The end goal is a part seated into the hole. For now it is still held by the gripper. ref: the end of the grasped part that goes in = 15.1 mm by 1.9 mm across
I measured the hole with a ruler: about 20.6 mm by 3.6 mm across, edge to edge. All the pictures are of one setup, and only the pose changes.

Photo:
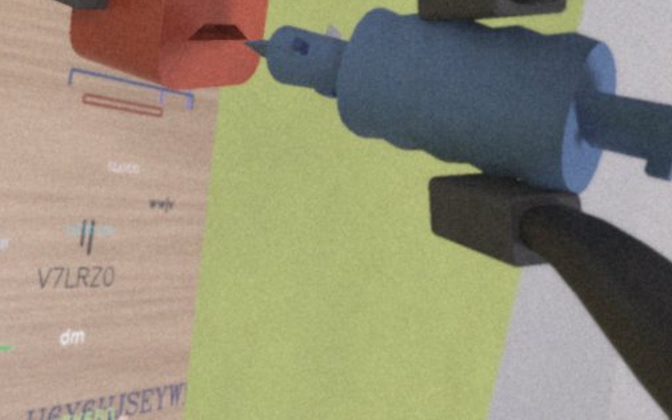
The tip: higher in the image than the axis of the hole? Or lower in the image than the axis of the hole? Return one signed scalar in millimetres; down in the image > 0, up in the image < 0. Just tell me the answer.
+1.6
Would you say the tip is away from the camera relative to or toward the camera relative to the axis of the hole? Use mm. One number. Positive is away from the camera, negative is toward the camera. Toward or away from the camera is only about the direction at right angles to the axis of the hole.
+1.1
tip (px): (253, 47)
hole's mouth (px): (220, 32)
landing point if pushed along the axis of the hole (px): (222, 40)

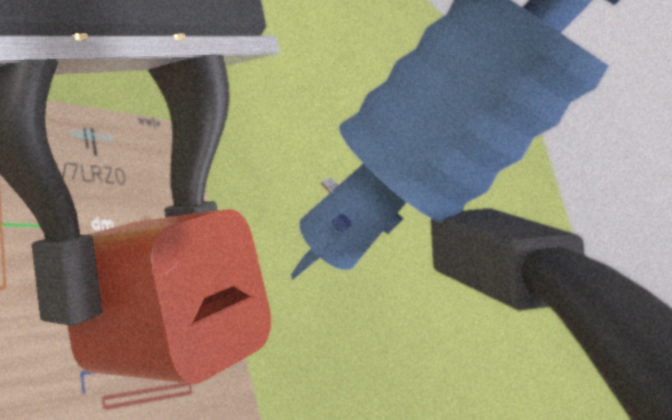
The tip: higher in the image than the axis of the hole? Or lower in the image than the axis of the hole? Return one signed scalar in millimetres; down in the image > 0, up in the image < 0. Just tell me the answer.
-4.9
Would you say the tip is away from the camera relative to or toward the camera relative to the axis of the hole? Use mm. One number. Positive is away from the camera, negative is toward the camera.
-6.5
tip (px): (297, 272)
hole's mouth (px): (222, 300)
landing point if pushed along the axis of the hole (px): (200, 276)

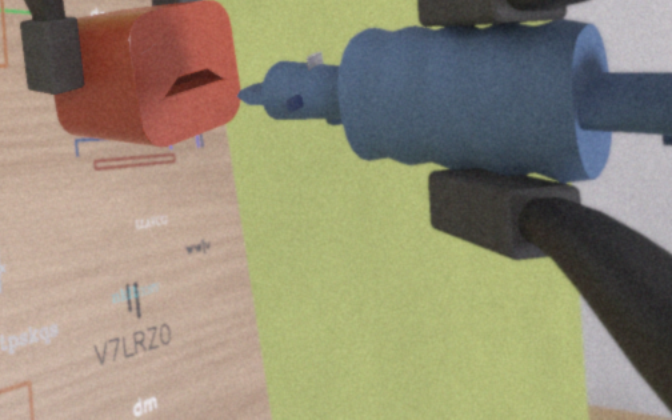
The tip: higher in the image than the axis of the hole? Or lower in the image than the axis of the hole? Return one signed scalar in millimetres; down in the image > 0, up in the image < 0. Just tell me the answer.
+1.7
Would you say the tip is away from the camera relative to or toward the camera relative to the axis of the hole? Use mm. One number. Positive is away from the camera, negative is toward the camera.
-0.9
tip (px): (247, 89)
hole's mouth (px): (195, 80)
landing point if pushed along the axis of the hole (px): (192, 87)

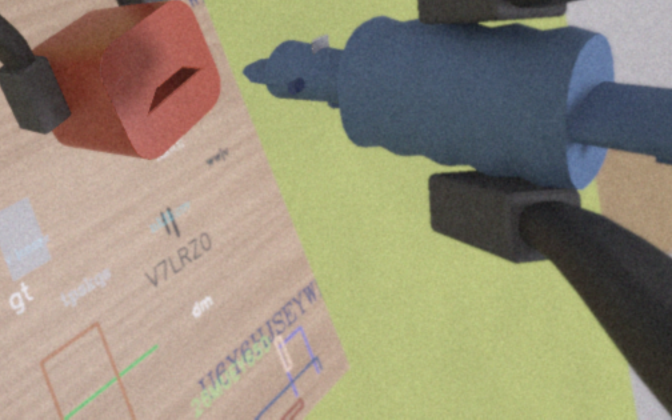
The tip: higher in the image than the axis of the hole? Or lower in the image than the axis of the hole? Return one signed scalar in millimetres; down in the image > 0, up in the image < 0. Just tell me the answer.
-4.6
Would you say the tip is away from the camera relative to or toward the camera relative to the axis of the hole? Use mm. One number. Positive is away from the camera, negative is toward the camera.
+1.0
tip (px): (253, 64)
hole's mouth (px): (173, 84)
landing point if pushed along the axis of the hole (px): (176, 65)

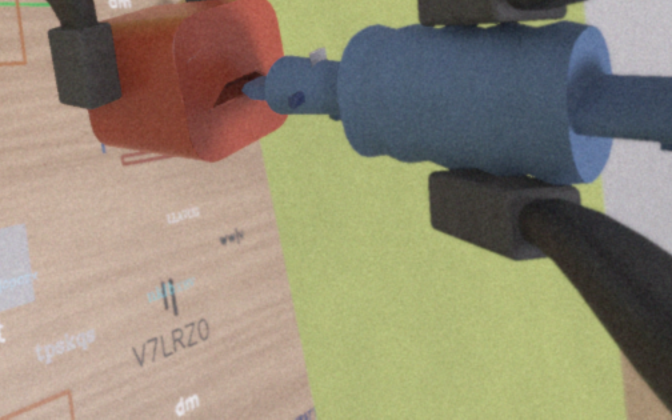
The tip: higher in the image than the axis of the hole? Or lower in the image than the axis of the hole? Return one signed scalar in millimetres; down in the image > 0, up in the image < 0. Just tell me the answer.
-0.7
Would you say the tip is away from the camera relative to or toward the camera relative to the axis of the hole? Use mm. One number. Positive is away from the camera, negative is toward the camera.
+2.6
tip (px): (252, 82)
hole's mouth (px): (243, 85)
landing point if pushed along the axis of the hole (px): (251, 82)

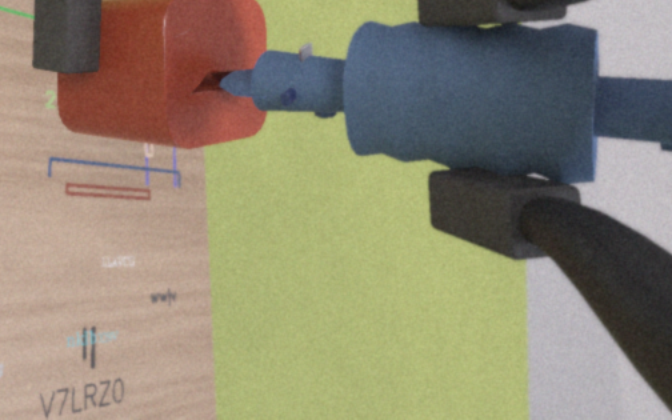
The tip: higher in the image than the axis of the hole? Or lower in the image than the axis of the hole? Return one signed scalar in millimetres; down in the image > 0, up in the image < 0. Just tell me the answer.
-0.7
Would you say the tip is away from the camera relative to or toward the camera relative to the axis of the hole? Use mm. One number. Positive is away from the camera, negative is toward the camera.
+0.1
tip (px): (228, 77)
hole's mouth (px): (225, 80)
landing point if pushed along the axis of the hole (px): (225, 77)

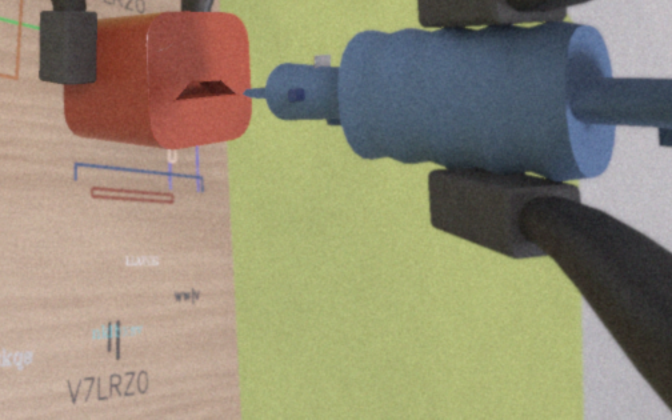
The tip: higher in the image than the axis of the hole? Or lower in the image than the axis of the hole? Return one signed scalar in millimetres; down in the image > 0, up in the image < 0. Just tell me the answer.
0.0
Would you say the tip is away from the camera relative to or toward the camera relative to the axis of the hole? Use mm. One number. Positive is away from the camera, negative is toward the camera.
0.0
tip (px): (254, 90)
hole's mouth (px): (207, 89)
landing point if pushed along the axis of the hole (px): (207, 89)

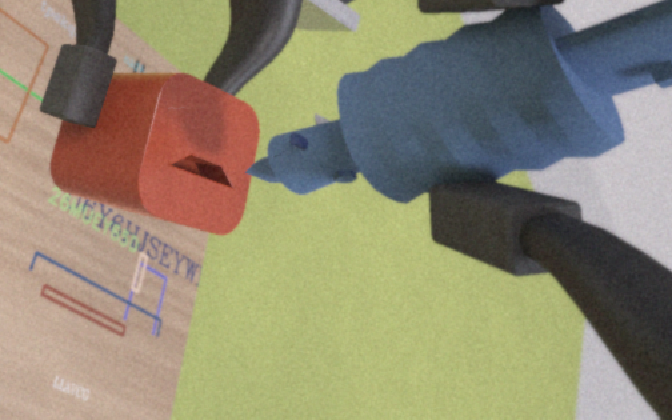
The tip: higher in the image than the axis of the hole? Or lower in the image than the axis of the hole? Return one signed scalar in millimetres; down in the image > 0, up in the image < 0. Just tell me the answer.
-0.3
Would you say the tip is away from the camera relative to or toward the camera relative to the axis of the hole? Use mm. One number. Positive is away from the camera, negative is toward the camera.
+2.6
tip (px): (257, 175)
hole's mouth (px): (205, 169)
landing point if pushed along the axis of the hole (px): (214, 168)
